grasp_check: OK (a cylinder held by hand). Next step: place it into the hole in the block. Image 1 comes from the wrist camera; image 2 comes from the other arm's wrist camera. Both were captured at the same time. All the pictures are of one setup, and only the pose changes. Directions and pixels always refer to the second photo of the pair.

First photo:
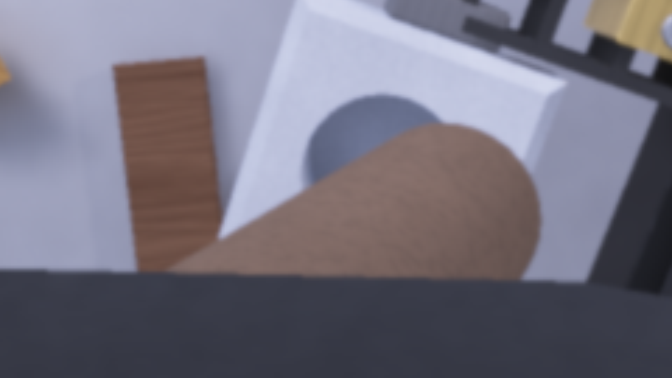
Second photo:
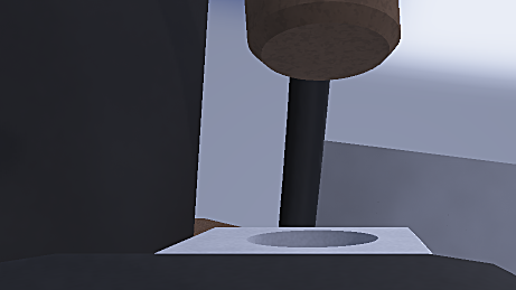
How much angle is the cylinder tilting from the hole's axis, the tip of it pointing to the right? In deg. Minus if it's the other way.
3

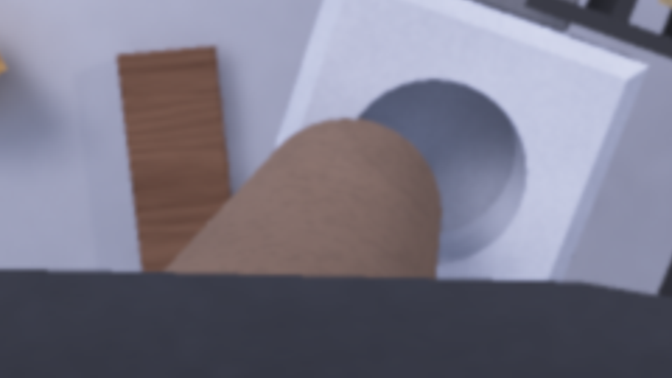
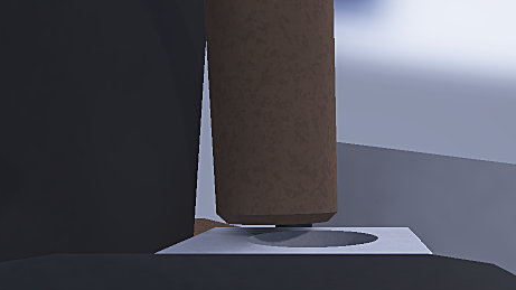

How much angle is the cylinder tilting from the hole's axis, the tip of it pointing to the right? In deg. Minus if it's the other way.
0

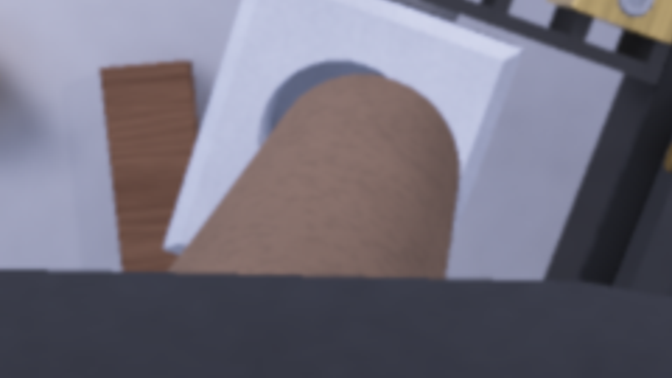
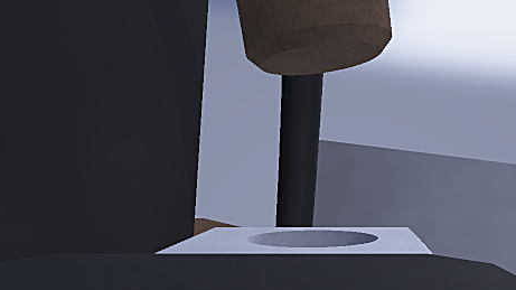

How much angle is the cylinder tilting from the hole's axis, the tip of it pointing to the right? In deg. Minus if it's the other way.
8

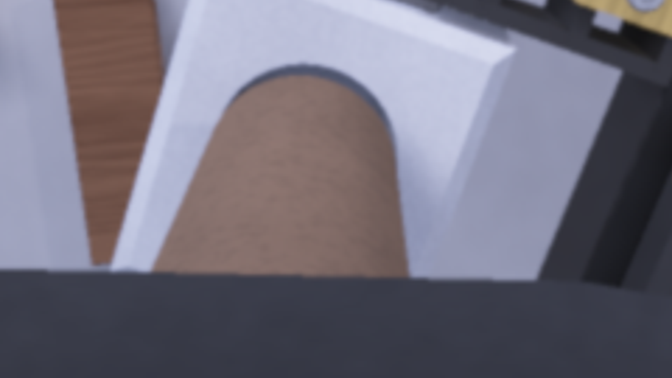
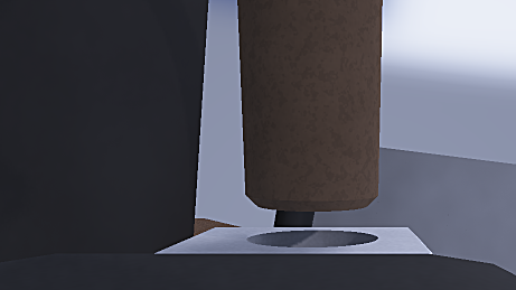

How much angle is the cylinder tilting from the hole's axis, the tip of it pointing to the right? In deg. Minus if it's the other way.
0

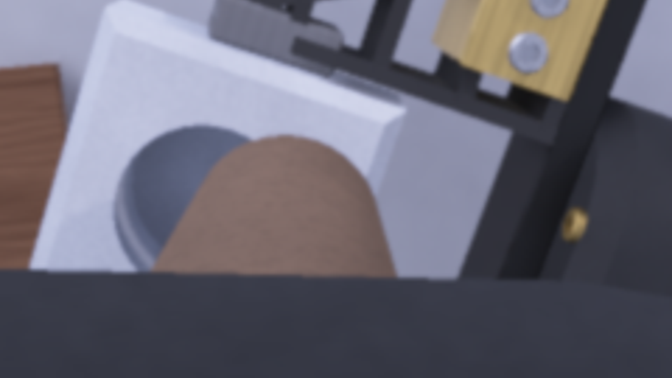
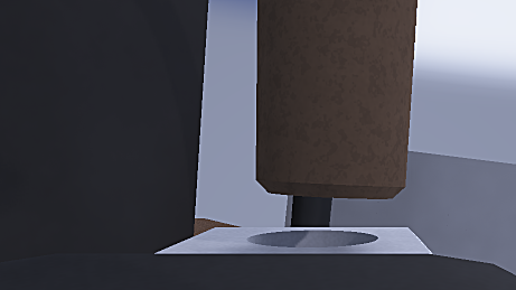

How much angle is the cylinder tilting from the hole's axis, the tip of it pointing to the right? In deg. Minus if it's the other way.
-3
